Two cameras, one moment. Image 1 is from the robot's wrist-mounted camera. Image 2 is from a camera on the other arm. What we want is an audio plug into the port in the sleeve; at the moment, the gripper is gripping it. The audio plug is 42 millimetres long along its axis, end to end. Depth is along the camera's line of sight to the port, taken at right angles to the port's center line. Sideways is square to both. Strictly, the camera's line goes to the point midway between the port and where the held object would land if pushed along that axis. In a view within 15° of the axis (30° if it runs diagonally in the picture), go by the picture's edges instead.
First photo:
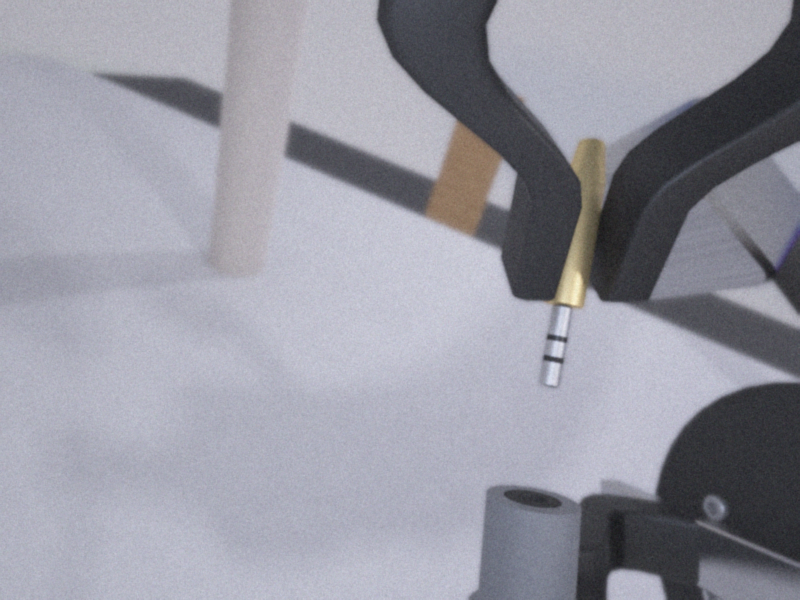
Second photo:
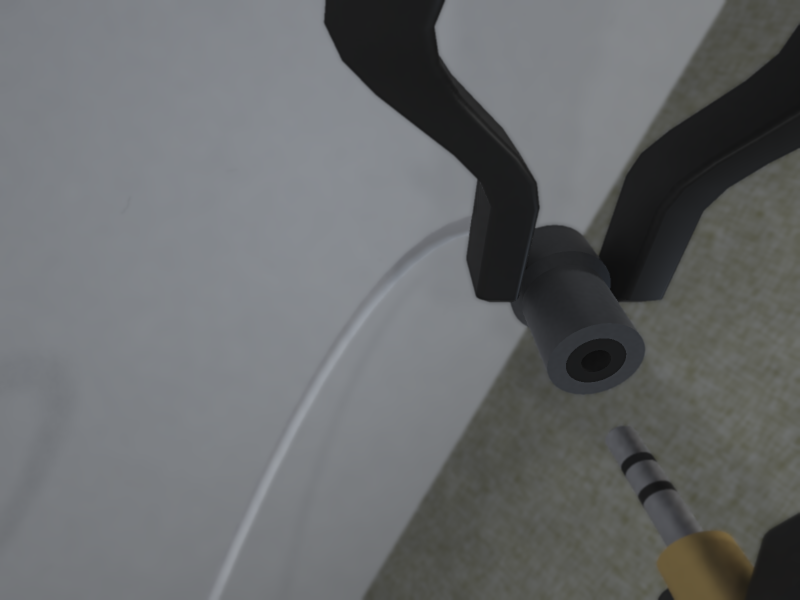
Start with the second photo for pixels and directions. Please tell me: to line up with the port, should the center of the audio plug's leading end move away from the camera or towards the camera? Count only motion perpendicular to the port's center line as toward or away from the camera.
Away
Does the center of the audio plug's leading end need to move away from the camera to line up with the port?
Yes
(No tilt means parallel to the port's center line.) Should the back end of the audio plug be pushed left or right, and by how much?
Left, 5°
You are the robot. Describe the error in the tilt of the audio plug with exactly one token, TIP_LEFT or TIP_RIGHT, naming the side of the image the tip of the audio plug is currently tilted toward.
TIP_LEFT
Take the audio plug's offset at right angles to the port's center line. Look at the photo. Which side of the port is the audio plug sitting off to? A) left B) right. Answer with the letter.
A
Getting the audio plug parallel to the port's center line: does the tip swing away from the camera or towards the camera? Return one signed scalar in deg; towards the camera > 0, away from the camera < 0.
2
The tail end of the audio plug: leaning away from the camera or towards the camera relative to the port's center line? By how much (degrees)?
Towards, 2 degrees
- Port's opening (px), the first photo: [532, 498]
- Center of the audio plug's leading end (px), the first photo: [548, 387]
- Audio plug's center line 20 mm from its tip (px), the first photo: [569, 270]
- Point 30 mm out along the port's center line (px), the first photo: [547, 302]
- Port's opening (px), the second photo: [595, 361]
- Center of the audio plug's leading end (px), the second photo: [618, 433]
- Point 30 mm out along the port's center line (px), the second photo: [711, 579]
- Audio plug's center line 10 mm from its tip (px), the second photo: [669, 513]
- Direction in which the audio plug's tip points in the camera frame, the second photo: [-0.10, -0.52, 0.85]
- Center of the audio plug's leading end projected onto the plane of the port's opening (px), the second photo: [570, 336]
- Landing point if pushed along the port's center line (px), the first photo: [540, 489]
